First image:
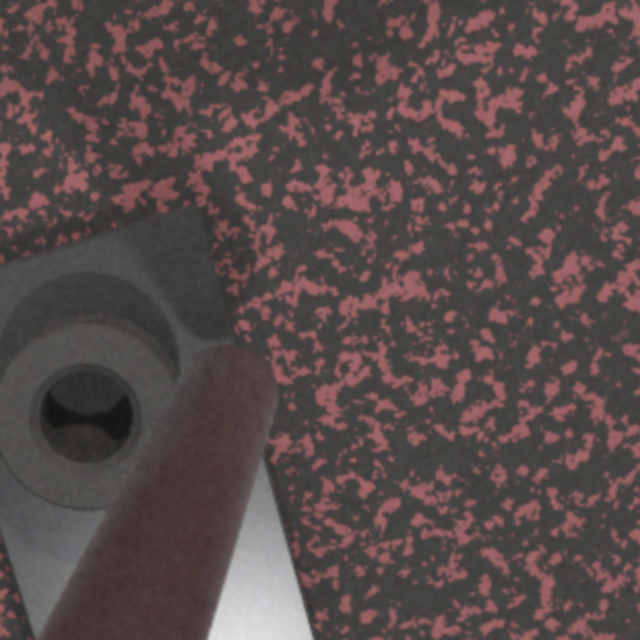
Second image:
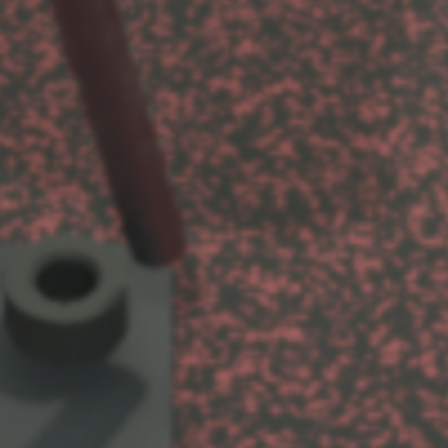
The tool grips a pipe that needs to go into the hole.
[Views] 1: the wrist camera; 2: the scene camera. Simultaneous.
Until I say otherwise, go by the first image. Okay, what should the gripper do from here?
Tilt the pipe's tail end 8° right and 9° up in the image, pivoting on its tip. Move the pipe 18 mm left and 6 mm down in the image. Then slide it straight in.
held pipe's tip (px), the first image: (227, 393)
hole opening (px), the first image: (85, 419)
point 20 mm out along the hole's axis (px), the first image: (71, 452)
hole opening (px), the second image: (65, 276)
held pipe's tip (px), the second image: (159, 244)
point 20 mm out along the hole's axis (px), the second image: (62, 206)
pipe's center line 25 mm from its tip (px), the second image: (134, 165)
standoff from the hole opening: 9 mm
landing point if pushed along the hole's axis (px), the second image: (159, 276)
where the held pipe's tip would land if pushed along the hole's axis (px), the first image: (225, 380)
